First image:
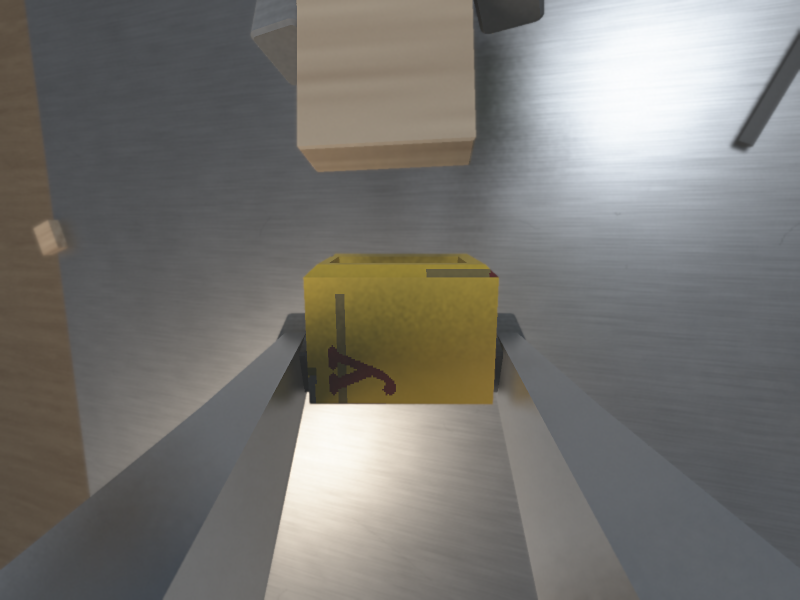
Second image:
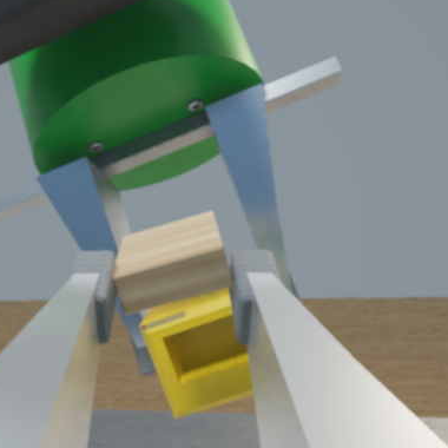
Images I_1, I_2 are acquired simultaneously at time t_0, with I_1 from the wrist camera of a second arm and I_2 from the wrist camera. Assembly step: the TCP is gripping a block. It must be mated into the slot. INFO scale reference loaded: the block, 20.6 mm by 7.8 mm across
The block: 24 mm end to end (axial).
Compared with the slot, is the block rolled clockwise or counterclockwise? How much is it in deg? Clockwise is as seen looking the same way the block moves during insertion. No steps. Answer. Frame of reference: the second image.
clockwise, 5°
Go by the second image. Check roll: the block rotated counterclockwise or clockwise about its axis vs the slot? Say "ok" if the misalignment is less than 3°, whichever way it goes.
clockwise
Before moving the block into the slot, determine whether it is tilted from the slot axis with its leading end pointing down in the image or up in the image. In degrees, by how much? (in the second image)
up, 13°
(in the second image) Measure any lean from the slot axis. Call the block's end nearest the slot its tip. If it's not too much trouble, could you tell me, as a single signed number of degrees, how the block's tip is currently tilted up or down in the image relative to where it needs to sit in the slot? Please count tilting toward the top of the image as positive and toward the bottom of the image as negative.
+13°
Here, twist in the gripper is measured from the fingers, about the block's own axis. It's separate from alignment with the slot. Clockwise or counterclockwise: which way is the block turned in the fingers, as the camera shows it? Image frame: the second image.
counterclockwise
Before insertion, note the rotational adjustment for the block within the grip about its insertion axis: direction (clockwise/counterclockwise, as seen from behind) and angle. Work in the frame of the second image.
Clockwise, 17°
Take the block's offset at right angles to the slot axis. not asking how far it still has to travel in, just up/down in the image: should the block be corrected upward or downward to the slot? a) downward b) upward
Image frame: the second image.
a
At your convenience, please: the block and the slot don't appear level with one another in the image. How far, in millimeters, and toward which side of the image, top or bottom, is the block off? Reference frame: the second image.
Toward the top, 28.6 mm
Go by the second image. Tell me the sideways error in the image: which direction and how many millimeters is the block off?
Left, 10.1 mm
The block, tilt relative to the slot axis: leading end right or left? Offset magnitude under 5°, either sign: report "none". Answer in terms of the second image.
left
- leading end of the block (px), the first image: (388, 157)
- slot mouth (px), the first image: (398, 259)
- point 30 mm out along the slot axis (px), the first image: (398, 99)
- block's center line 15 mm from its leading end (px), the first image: (387, 40)
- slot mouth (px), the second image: (217, 345)
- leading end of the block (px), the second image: (172, 239)
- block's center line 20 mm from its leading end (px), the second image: (172, 273)
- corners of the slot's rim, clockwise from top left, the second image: (162, 337), (256, 305), (274, 353), (179, 384)
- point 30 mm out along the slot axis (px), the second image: (215, 391)
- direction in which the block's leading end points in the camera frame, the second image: [0.03, -0.32, 0.95]
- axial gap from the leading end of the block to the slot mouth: 15.7 mm
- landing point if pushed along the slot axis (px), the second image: (179, 234)
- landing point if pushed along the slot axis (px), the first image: (389, 283)
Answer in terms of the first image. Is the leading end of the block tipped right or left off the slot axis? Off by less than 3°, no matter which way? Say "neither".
neither
